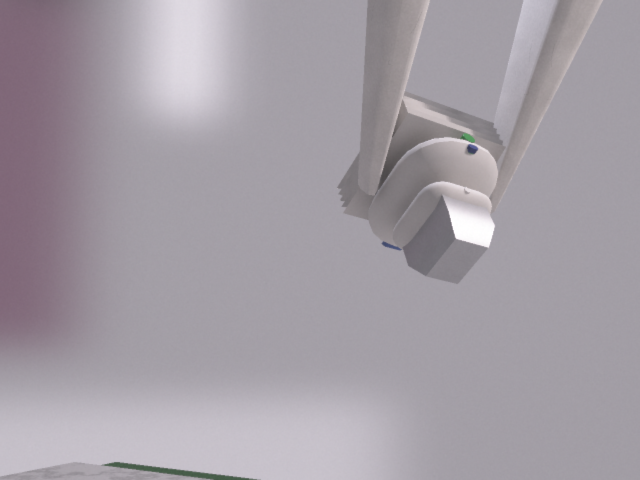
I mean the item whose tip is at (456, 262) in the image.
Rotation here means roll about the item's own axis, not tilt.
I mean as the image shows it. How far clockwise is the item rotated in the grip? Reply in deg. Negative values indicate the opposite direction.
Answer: 8
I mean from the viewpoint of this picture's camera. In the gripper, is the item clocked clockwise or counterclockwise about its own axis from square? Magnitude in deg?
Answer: 8° clockwise
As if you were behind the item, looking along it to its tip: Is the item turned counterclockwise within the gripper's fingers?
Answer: yes
